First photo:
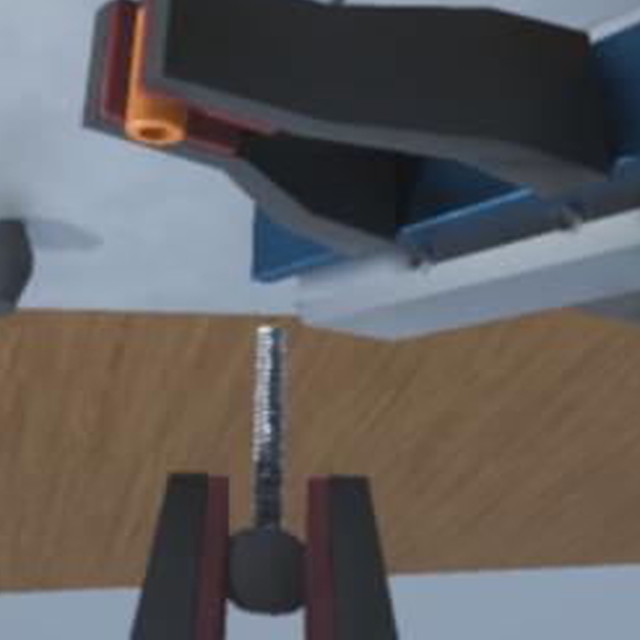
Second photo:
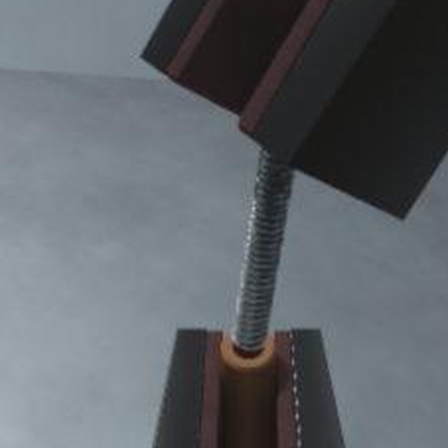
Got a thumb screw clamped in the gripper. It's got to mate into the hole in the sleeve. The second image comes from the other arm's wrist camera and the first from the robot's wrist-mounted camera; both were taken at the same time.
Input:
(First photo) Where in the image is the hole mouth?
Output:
[155, 133]
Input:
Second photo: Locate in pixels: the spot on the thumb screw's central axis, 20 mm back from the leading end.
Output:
[275, 175]
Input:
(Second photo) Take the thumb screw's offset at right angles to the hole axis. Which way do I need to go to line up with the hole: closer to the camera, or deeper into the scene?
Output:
Deeper into the scene.
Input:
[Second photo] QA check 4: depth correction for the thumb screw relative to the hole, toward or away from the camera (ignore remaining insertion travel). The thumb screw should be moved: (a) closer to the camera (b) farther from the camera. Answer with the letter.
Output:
b
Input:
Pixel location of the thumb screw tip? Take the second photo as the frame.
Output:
[248, 338]
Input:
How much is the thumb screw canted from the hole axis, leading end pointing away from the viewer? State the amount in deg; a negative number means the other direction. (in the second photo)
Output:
-6
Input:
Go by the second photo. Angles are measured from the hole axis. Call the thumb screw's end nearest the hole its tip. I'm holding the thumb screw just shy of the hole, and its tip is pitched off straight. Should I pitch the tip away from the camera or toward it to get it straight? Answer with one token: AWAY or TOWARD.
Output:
AWAY
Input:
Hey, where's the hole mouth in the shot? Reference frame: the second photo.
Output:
[248, 345]
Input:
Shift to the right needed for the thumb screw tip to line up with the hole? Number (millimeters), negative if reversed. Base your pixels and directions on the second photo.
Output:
0
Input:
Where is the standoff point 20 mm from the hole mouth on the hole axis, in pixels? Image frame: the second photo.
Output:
[248, 236]
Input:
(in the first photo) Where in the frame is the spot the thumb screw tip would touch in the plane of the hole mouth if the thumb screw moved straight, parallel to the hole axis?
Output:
[275, 168]
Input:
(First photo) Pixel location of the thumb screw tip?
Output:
[272, 331]
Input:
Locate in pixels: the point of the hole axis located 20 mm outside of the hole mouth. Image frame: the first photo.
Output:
[143, 278]
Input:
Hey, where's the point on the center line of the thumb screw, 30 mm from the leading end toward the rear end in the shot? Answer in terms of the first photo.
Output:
[266, 579]
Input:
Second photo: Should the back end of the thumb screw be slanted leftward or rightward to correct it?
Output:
It should be slanted leftward.
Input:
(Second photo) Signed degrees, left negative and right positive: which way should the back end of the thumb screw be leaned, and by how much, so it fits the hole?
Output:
-8°
